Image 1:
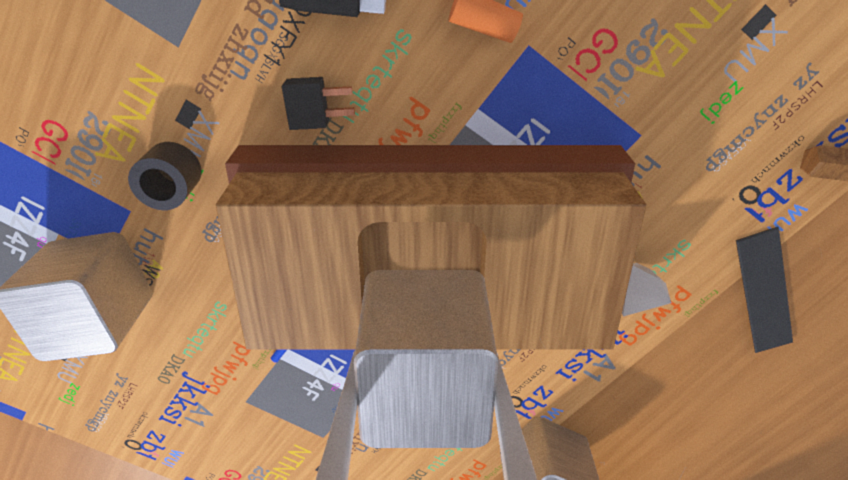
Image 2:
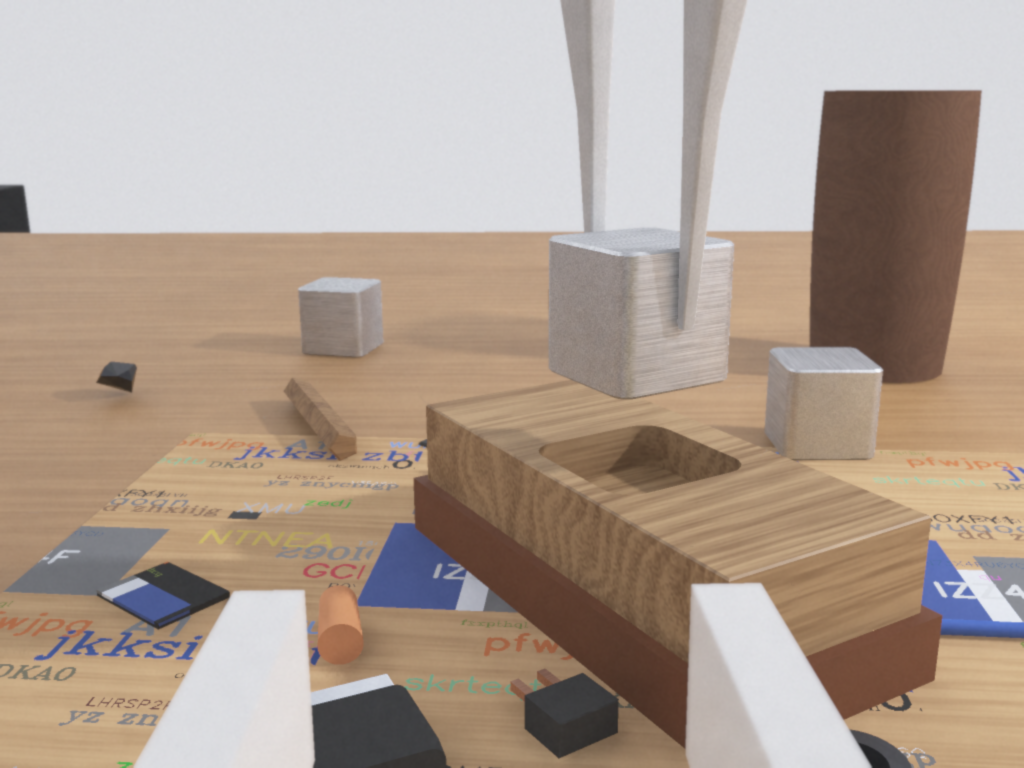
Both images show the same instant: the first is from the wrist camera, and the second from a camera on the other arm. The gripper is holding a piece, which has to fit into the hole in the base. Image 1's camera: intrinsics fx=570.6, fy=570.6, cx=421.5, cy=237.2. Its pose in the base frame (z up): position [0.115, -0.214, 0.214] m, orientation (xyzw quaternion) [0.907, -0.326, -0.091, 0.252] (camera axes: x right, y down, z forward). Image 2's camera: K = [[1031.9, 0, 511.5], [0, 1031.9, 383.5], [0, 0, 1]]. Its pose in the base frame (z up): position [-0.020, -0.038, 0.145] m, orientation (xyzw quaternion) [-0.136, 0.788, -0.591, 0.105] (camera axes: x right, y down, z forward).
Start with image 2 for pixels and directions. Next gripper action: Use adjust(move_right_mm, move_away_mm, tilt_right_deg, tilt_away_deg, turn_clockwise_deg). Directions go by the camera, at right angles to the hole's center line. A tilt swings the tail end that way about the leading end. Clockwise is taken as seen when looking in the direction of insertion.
adjust(1.2, -0.2, 0, 0, 0)
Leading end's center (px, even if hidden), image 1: [424, 316]
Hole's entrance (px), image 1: [422, 276]
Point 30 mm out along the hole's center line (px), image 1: [422, 330]
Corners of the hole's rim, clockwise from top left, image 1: [356, 222], [488, 222], [481, 324], [363, 324]
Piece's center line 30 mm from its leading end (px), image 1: [425, 383]
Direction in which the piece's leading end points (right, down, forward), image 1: [0.00, -0.52, 0.86]
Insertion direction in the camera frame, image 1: [0.00, -0.52, 0.86]
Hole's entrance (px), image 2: [638, 456]
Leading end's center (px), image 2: [636, 374]
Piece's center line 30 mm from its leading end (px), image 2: [639, 266]
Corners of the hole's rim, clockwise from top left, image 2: [527, 447], [651, 422], [754, 466], [621, 499]
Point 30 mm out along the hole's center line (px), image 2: [641, 353]
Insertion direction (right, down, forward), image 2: [0.01, 0.96, 0.28]
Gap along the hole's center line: 23.7 mm
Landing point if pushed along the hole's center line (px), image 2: [633, 456]
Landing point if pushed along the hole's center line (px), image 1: [424, 274]
